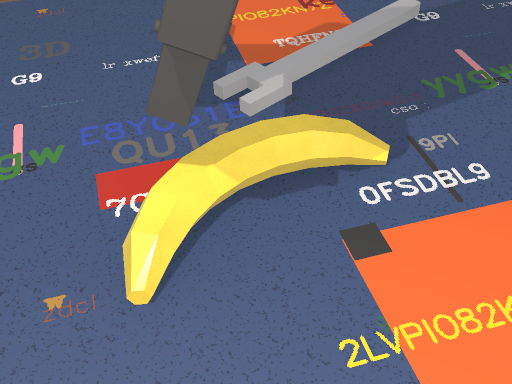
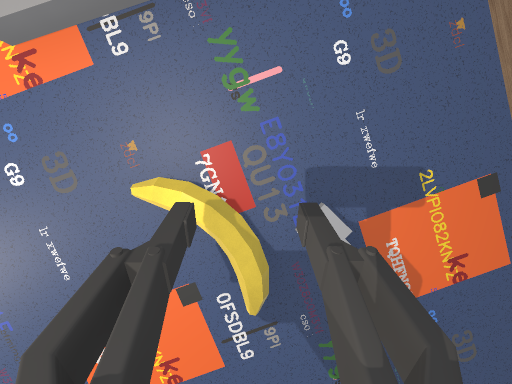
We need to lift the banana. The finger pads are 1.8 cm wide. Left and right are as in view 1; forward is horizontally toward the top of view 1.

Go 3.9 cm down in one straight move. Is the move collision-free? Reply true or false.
false
